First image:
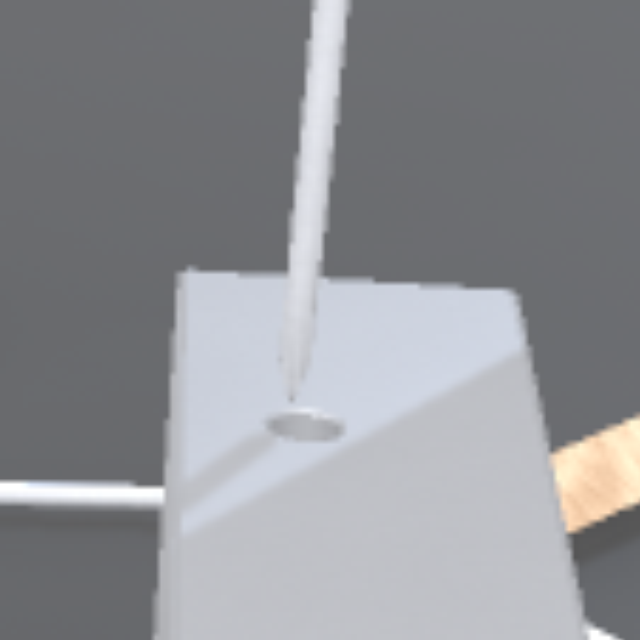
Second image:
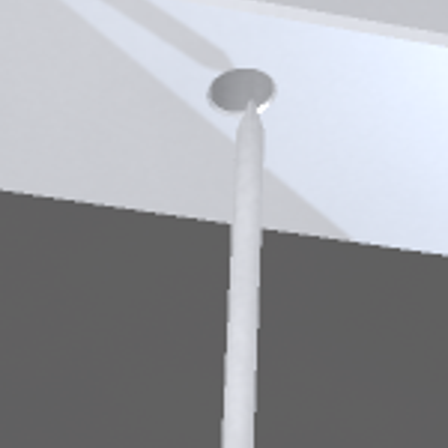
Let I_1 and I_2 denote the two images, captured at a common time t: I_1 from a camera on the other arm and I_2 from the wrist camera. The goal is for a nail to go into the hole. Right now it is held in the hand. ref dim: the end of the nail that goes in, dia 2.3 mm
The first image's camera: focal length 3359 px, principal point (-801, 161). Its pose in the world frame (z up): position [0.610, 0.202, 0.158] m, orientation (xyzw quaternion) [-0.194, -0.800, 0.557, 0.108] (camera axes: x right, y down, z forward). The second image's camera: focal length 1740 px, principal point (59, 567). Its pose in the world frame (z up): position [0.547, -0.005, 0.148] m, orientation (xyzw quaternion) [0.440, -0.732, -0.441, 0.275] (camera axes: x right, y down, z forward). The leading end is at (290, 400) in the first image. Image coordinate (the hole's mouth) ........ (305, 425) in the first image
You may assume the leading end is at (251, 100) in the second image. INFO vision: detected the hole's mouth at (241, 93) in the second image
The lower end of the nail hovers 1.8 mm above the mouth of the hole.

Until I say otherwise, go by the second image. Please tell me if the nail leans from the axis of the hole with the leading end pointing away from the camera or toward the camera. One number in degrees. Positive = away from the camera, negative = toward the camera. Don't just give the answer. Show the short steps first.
Leading end at (251, 100)
30 mm back along its center line: (239, 407)
If it were straight, that would be at (278, 411)
The difference has a component of 5.6 px toward the camera
At about 7.23 px/mm, that's 5.6 / 7.23 = 0.8 mm
Its rear end leans asin(0.8 / 30) = 2° that way, so its leading end points away from the camera
Final answer: +2

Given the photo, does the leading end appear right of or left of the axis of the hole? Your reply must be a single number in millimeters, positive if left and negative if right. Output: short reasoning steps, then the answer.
Leading end at (251, 100), hole at (241, 93)
Gap along the axis ≈ 1.8 mm
Pushed straight in, it lands at (250, 84)
Its miss has a component of 9.4 px right
Scale that way ≈ 12.22 px/mm
Offset = 9.4 / 12.22 = 0.8 mm
Final answer: -0.8

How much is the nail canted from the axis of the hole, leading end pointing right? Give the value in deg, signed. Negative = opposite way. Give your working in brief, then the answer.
Leading end at (251, 100)
30 mm back along its center line: (239, 407)
If it were straight, that would be at (278, 411)
The difference has a component of 38.8 px left
At about 13.64 px/mm, that's 38.8 / 13.64 = 2.8 mm
Its rear end leans asin(2.8 / 30) = 5° that way, so its leading end points right
Final answer: +5
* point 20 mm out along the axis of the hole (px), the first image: (325, 174)
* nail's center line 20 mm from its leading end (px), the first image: (314, 160)
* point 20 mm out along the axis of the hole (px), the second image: (258, 290)
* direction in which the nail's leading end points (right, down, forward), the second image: [0.08, -0.88, 0.47]
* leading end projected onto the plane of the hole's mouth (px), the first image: (289, 422)

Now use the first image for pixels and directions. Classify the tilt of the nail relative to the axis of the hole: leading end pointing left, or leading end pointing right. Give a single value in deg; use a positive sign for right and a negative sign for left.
-1
